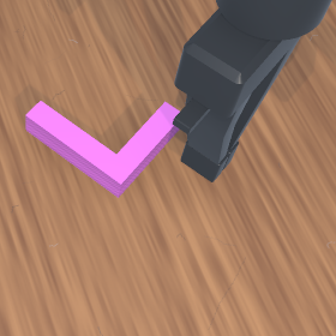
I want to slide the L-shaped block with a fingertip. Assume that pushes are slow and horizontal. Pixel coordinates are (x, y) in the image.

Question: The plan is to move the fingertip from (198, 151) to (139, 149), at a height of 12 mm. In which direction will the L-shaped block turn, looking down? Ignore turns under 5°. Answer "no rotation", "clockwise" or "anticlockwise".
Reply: no rotation
